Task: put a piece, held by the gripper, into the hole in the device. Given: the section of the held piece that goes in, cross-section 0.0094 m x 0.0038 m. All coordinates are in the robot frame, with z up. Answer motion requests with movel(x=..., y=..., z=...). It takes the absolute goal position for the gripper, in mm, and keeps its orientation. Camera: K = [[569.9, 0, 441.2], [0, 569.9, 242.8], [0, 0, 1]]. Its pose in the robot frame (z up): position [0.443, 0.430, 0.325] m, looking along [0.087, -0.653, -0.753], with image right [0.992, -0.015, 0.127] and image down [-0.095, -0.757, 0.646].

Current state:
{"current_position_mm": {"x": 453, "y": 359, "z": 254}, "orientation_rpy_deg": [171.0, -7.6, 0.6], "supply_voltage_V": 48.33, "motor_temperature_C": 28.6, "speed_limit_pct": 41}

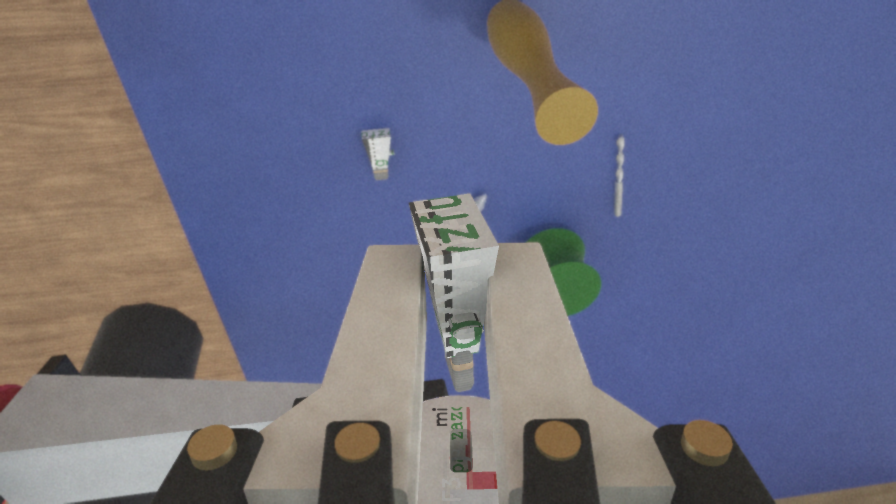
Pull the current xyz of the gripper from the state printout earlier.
{"x": 453, "y": 359, "z": 254}
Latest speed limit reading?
41%
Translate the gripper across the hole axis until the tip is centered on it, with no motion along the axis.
movel(x=452, y=360, z=261)
